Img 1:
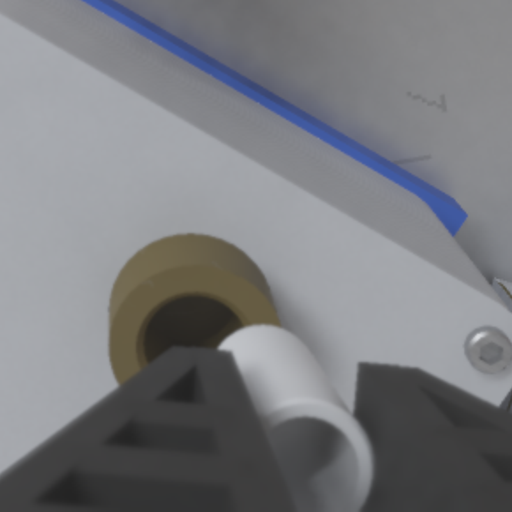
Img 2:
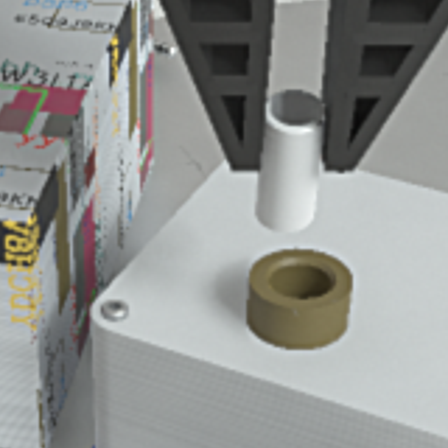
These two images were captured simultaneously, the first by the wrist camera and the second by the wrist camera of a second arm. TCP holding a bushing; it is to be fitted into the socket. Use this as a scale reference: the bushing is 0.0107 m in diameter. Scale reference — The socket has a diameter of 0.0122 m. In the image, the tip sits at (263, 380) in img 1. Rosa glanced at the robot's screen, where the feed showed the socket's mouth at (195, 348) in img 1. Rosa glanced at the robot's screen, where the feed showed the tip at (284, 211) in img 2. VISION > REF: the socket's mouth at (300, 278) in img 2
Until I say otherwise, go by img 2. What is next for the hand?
Tilt the bushing's tail end 12 degrees to the far side, pivoting on its tip. Move the bushing 4.2 mm right and 7.0 mm to the far side. Then guide it straight in.
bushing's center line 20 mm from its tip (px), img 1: (300, 456)
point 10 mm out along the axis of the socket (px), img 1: (202, 392)
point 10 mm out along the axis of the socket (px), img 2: (305, 233)
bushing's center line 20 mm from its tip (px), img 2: (293, 122)
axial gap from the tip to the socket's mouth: 18.8 mm
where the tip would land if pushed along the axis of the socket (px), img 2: (277, 297)
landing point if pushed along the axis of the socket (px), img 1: (243, 298)
